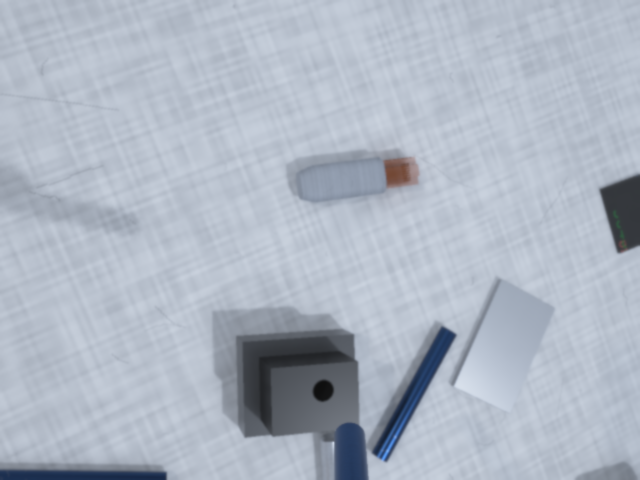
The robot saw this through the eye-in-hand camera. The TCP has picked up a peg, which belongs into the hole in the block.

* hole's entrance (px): (323, 390)
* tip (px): (349, 436)
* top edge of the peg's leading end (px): (349, 422)
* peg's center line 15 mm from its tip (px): (351, 473)
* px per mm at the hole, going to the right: 2.7
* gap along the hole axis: 77 mm
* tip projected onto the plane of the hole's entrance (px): (282, 373)
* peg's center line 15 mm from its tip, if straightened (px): (370, 455)

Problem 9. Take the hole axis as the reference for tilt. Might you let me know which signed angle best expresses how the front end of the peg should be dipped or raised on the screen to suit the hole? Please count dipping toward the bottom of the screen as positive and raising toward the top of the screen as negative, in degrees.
+16°

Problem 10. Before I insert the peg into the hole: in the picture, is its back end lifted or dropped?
Dropped

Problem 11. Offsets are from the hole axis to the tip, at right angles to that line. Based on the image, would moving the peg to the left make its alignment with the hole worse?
Yes

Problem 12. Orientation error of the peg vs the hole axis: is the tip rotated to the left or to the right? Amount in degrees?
right, 16°

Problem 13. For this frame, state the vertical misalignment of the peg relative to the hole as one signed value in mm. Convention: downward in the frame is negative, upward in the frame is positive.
+7 mm
